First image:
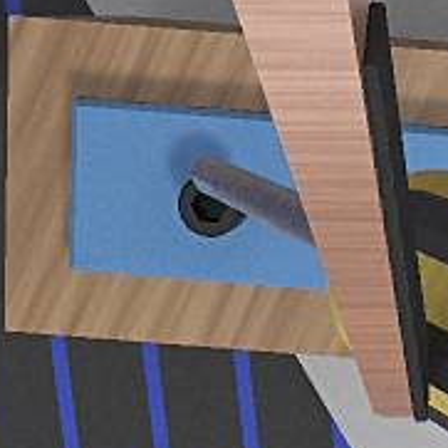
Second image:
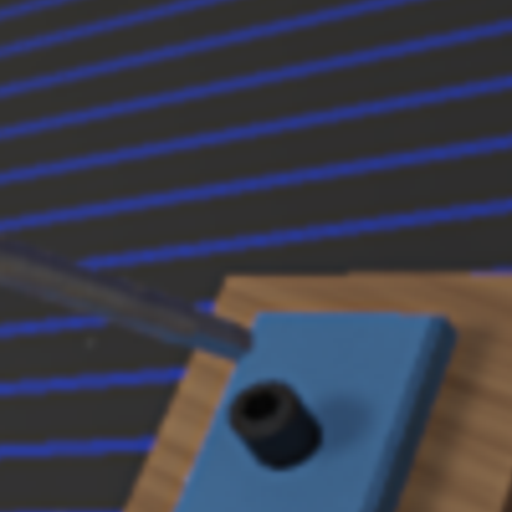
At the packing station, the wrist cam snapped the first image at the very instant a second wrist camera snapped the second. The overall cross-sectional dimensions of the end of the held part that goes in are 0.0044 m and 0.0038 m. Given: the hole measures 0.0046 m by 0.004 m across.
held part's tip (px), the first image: (207, 173)
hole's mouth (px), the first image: (209, 206)
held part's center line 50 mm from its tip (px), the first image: (355, 242)
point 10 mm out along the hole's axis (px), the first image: (191, 214)
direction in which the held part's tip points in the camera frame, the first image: [-0.46, -0.23, 0.86]
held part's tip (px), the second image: (237, 342)
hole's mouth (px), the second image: (260, 406)
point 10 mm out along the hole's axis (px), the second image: (217, 347)
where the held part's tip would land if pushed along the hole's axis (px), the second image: (300, 428)
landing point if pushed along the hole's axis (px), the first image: (231, 164)
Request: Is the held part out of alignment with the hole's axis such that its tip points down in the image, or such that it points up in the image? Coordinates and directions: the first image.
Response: up
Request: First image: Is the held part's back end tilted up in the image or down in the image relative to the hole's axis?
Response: down
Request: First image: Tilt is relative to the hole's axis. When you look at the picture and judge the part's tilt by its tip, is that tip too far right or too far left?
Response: The tip is too far left.
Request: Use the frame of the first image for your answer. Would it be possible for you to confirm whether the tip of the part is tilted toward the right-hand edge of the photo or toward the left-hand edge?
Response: It is tilted toward the left-hand edge.
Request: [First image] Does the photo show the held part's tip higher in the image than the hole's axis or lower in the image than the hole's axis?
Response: higher
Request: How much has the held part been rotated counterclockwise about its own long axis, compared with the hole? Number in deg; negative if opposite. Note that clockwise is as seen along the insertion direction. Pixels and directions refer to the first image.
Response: 5
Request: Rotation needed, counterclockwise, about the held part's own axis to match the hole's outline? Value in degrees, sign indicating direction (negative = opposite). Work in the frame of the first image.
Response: -5
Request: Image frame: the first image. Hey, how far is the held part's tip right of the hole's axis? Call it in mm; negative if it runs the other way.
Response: 3.0
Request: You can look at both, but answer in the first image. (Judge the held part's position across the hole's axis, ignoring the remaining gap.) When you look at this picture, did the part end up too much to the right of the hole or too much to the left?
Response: right
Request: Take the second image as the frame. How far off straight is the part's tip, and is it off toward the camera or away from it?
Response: 19°, away from the camera
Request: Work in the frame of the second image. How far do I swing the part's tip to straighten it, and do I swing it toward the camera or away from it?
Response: 19°, toward the camera
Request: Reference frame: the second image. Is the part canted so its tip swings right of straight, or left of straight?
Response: Right
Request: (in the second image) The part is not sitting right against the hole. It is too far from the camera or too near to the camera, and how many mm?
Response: Too near to the camera, by 5.6 mm.
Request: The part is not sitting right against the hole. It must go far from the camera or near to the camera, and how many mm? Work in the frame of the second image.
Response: Far from the camera, by 5.6 mm.
